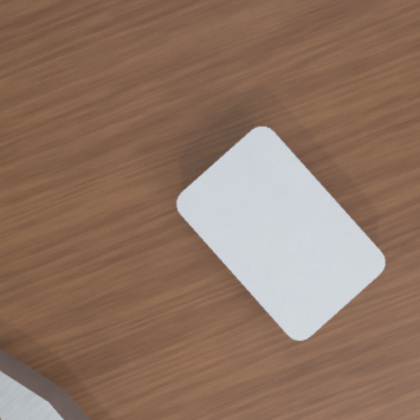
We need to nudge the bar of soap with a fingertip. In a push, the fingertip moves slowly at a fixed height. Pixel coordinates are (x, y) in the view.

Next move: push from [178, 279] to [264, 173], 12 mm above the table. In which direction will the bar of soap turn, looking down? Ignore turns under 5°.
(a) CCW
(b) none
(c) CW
c
